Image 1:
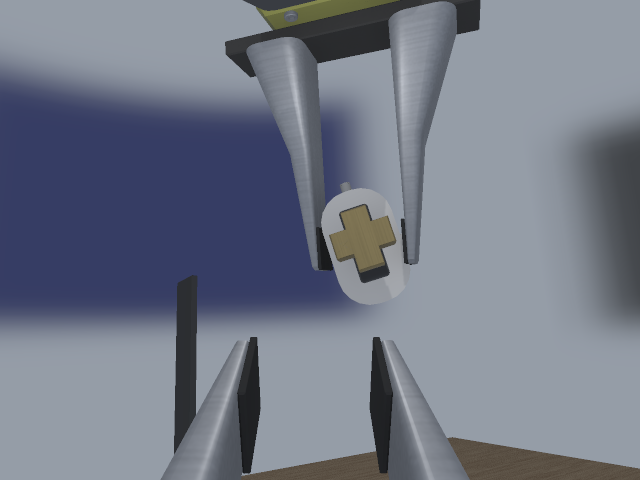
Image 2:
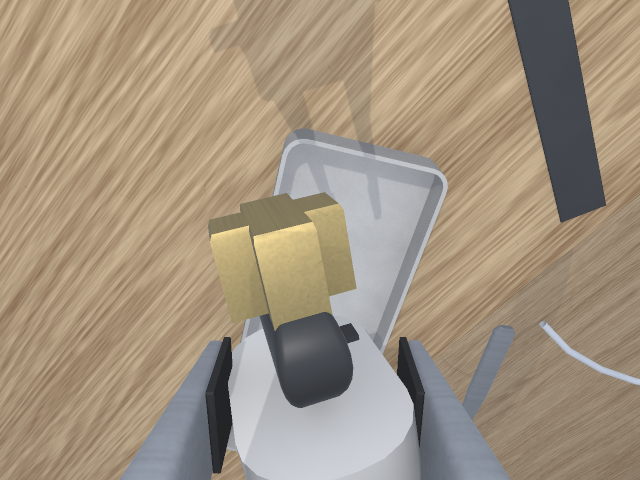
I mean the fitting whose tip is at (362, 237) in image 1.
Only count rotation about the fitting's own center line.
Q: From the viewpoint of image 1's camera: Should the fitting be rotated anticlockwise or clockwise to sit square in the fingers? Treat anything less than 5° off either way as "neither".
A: Clockwise
